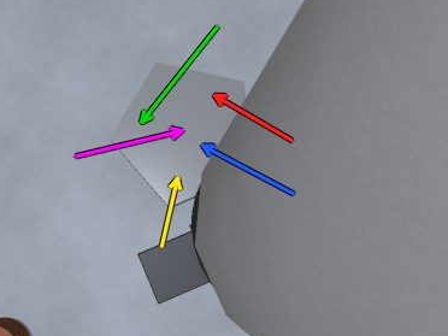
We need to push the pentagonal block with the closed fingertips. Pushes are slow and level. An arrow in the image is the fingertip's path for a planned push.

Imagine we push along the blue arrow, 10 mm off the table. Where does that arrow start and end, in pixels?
From (292, 193) to (203, 145)

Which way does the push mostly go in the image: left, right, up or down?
left

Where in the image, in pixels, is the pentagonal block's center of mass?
(186, 134)

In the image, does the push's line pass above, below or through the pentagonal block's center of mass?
Through it

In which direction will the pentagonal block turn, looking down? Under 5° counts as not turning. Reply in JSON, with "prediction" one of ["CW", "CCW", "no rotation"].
{"prediction": "no rotation"}
